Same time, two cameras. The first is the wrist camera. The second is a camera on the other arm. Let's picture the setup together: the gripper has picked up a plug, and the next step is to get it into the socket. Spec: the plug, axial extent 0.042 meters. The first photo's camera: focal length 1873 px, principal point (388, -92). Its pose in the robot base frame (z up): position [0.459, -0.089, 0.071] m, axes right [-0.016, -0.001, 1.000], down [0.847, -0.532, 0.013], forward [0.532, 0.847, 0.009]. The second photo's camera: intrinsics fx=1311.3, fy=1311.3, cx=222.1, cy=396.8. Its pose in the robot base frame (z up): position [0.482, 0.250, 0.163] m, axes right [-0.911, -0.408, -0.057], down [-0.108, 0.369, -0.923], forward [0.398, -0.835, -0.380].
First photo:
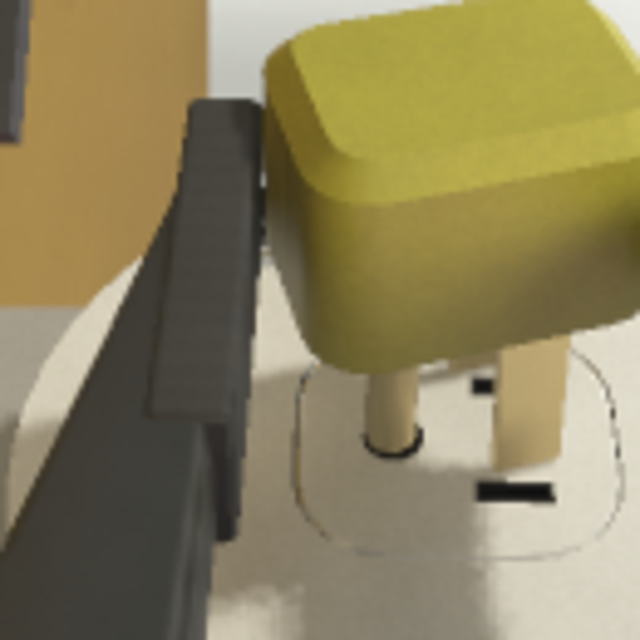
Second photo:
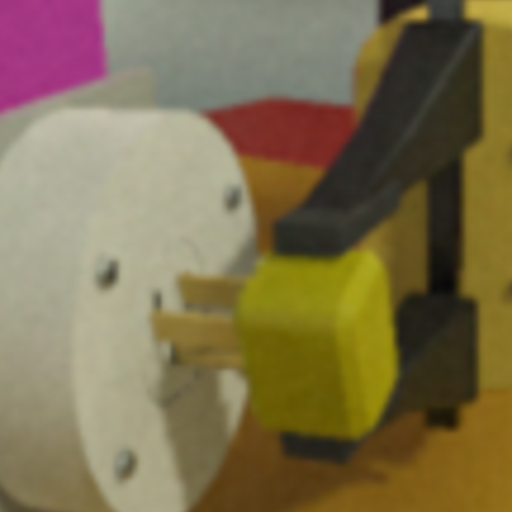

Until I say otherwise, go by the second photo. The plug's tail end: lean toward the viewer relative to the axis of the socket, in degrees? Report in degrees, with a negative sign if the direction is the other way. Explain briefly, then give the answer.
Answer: If it were straight, the plug would be seen about 64° from end-on
It's seen about 64° from end-on
Its tail end leans 64 - 64 = 0°
=> 0

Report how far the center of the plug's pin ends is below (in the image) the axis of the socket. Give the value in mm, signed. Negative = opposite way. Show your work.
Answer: Tip at (171, 328), socket at (174, 322)
Gap along the axis ≈ 0.1 mm
Pushed straight in, it lands at (171, 327)
Its miss has a component of 5.5 px toward the bottom of the picture
Scale that way ≈ 5.11 px/mm
Offset = 5.5 / 5.11 = 1.1 mm
=> 1.1

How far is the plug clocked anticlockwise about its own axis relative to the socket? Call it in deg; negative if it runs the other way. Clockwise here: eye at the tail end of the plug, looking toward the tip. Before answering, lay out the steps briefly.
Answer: Across its tip, its midline runs from (163, 293) to (179, 361)
Matched to the socket, that would run from (168, 287) to (174, 367)
So it's rolled about 17° anticlockwise
=> 17
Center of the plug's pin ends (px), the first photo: (450, 423)
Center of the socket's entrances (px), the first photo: (456, 437)
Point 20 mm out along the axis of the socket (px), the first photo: (464, 279)
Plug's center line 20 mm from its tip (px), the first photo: (457, 264)
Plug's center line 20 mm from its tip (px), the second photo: (266, 337)
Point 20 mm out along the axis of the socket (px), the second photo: (268, 331)
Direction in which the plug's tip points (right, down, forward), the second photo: [-0.91, -0.11, 0.40]
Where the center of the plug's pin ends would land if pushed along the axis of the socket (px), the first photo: (450, 424)
